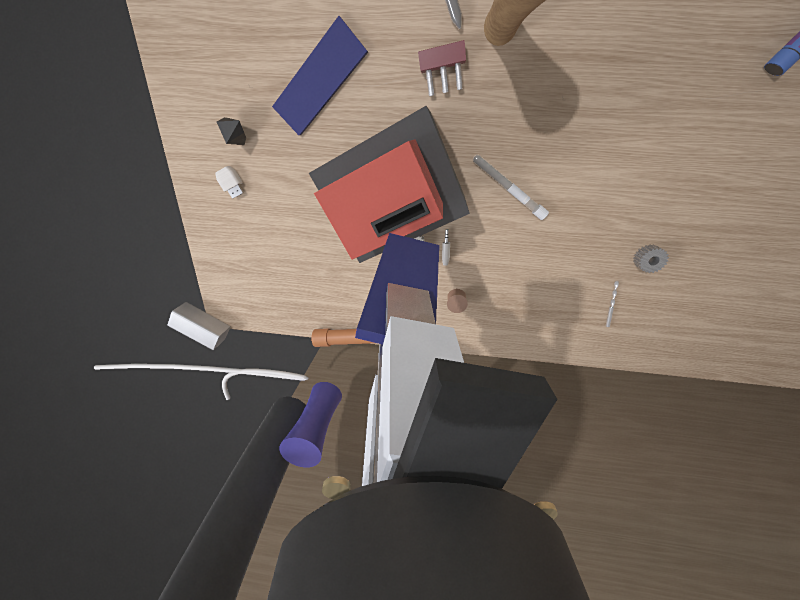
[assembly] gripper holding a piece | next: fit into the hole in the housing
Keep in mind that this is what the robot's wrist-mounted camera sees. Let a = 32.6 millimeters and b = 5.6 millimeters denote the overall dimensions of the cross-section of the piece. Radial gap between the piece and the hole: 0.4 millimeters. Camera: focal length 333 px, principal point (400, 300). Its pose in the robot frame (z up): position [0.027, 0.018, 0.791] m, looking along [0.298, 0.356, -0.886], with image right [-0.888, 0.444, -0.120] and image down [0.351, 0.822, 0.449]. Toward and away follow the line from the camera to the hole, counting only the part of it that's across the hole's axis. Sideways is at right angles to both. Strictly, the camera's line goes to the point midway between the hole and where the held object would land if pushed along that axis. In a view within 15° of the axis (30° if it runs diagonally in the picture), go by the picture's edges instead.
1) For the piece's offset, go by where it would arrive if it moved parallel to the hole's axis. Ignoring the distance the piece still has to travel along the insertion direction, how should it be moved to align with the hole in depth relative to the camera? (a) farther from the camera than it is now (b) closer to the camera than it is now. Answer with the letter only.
b
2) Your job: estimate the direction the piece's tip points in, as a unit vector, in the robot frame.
[-0.06, -0.13, -0.99]
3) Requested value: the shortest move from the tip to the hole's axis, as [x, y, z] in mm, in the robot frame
[2.3, -16.7, 0.0]
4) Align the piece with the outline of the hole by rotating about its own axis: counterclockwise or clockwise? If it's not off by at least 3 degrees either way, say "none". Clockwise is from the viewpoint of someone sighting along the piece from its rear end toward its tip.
Counterclockwise
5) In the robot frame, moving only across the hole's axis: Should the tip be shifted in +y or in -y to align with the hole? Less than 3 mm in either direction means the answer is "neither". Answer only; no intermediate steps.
-y
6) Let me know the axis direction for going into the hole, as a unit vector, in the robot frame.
[0.00, 0.00, -1.00]
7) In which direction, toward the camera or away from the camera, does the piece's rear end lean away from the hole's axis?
Away
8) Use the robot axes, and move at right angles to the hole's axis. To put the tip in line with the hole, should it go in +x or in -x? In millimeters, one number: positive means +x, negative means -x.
2
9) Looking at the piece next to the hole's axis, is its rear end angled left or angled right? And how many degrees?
3 degrees right
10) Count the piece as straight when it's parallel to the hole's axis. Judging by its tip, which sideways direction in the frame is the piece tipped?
Left
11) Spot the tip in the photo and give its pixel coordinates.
(413, 242)
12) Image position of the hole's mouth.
(399, 218)
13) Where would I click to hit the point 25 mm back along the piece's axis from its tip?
(409, 261)
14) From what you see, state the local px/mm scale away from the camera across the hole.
1.6
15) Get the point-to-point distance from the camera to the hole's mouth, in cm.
21.7 cm
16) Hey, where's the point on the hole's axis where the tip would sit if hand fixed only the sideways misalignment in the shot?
(398, 220)
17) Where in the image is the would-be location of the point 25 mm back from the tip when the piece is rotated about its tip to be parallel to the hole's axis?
(409, 255)
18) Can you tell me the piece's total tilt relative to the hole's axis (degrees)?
9
